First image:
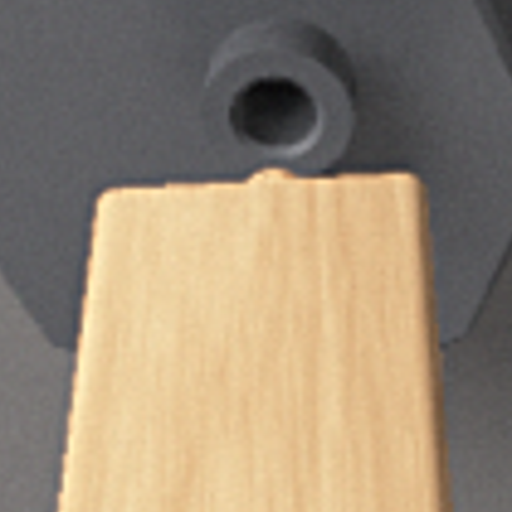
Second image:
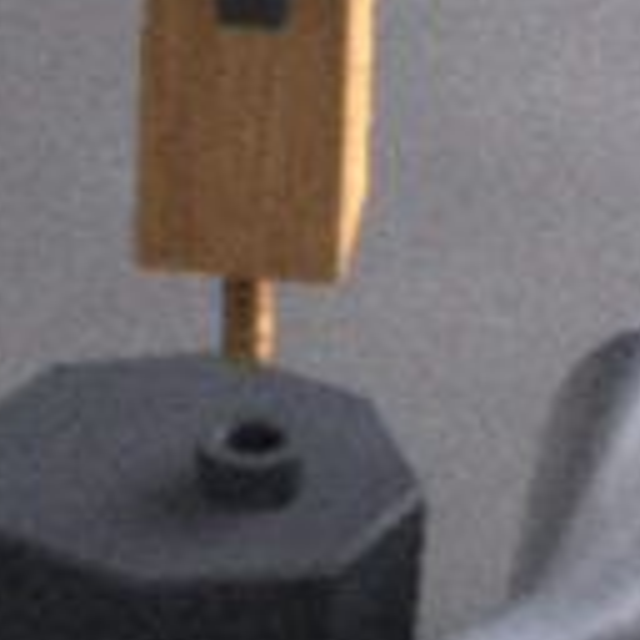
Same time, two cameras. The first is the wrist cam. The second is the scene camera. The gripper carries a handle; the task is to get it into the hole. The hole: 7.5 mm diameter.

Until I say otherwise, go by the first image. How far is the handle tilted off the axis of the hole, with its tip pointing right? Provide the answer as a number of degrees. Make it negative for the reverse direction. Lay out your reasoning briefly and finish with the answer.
Tip at (275, 196)
30 mm back along its center line: (272, 404)
If it were straight, that would be at (247, 403)
The difference has a component of 25.3 px right
At about 13.42 px/mm, that's 25.3 / 13.42 = 1.9 mm
Its back end leans asin(1.9 / 30) = 4° that way, so its tip points left
Final answer: -4
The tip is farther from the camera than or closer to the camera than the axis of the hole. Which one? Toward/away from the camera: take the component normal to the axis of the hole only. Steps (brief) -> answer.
The first image: tip at (275, 196), hole at (276, 117)
The second image: tip at (244, 354), hole at (251, 437)
Let g be the gap along the axis, d the offset away from the first image's camera, and s the offset to the right in the first image
s ≈ 0.9 mm
In the first image it looks 7.0 mm out along the axis: 0.49 g + 0.87 d = 7.0
In the second image it looks 10.2 mm out along the axis: 0.87 g + 0.15 d - 0.46 s = 10.2
Solving: g = 12.0 mm, d = 1.3 mm
Final answer: Farther
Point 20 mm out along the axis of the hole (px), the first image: (260, 231)
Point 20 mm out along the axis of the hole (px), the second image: (260, 294)
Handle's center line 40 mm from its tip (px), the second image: (255, 61)
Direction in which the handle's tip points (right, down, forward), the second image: [0.03, 0.79, 0.61]
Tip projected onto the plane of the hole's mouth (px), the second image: (239, 438)
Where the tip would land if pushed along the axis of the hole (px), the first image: (284, 131)
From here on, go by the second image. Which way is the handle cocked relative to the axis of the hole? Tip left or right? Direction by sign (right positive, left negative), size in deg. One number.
1
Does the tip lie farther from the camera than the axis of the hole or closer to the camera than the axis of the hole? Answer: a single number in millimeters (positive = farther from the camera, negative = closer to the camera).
-0.4
